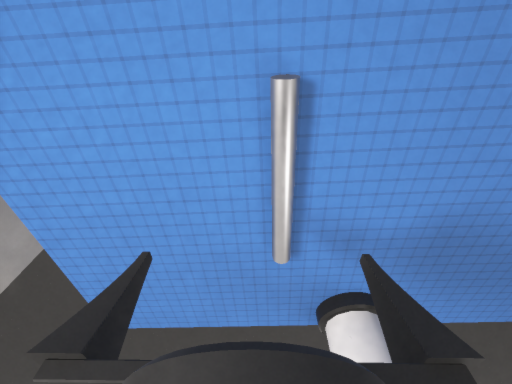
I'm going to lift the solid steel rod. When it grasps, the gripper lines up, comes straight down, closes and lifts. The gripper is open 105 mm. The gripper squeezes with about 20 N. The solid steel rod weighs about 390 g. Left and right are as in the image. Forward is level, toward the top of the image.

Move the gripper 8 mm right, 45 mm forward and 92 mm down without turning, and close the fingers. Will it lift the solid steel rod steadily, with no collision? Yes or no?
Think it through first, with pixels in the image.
Open fingertips: (194, 109) and (342, 111)
Their height above the table: 8 mm
Way in: clear.
The fingers overlap it by 11 mm from their tips.
Width at the pads: 19 mm
Once gripped, the pads press on it about 5° from head-on.
Weight: about 390 g
Center of mass: (282, 188), 65 mm horizontally from the middle of where it's gripped
That's more twist than the pads can resist.
Answer: No

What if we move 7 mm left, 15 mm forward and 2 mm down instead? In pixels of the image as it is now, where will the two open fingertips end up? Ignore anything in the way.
(131, 229) and (353, 232)

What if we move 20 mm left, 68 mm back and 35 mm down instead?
(163, 277) and (297, 278)

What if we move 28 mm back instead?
(163, 287) and (348, 289)

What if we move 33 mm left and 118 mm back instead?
(146, 355) and (280, 357)

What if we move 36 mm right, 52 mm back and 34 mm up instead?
(223, 376) and (429, 379)

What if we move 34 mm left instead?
(83, 254) and (292, 256)
